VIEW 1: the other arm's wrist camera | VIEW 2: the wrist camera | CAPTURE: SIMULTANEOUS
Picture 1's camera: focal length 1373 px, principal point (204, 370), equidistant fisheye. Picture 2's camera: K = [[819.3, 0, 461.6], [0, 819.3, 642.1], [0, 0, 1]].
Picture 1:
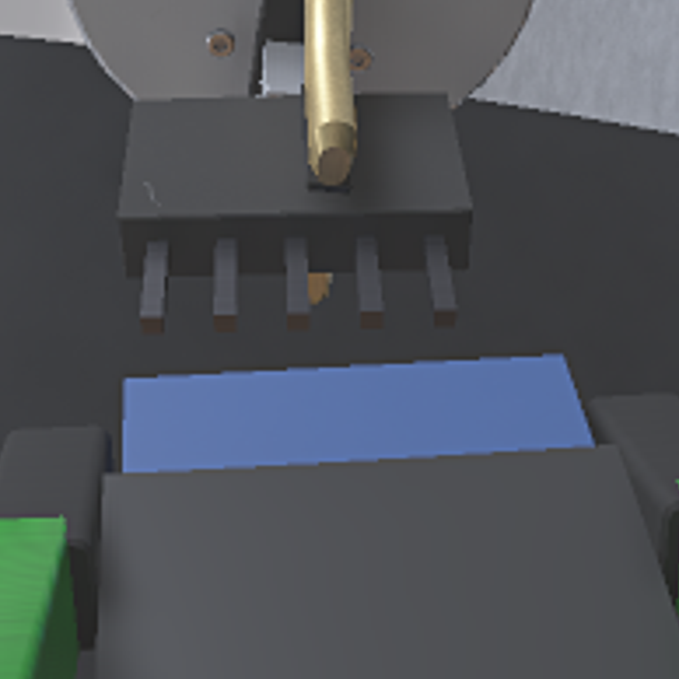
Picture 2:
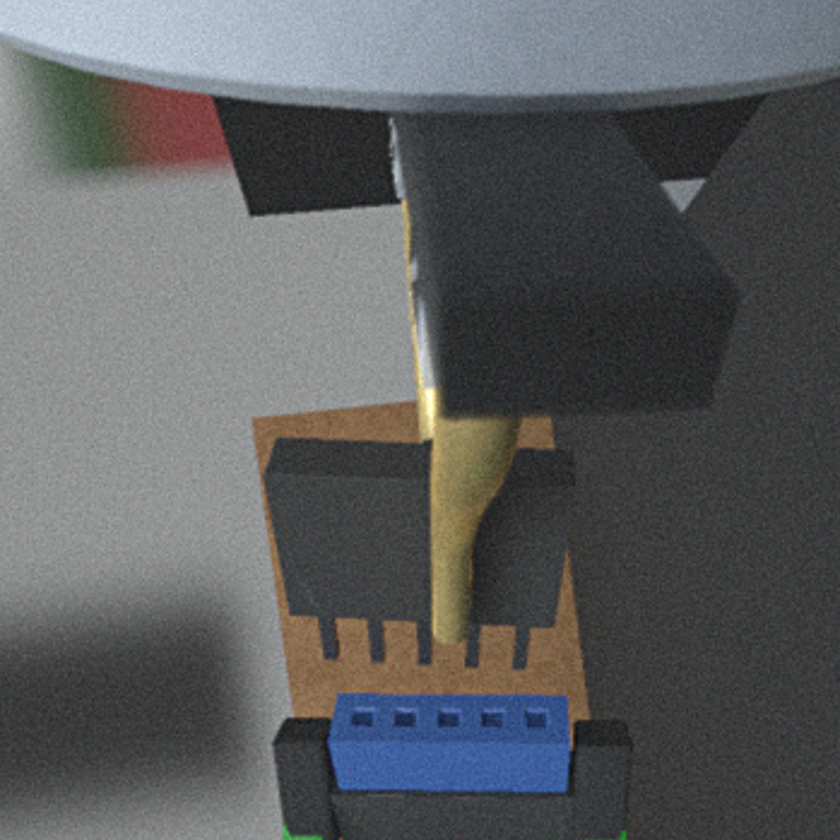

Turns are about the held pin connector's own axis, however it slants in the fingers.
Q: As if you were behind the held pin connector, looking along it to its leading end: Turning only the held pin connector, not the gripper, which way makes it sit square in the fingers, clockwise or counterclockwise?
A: Counterclockwise
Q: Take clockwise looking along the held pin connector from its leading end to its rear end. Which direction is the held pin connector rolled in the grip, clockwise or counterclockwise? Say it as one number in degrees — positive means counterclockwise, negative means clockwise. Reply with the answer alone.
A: +8.7
